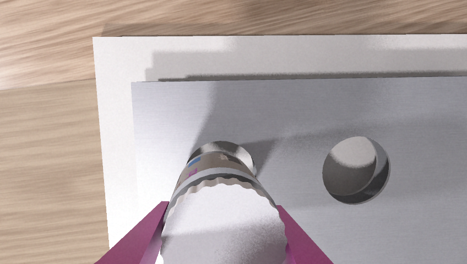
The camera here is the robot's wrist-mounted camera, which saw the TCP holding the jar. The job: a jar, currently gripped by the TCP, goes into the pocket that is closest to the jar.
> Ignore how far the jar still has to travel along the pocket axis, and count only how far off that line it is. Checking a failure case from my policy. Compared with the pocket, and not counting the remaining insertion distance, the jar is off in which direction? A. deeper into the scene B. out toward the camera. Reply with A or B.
A
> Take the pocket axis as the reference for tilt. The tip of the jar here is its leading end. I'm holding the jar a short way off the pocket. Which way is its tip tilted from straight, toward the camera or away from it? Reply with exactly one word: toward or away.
away
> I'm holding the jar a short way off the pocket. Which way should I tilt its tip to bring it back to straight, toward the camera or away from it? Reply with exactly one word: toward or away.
toward
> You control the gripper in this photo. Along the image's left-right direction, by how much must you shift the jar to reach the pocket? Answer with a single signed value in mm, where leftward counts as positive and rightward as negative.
-3.9 mm
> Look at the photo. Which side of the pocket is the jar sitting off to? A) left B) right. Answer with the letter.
A
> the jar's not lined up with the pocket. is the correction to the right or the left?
to the right
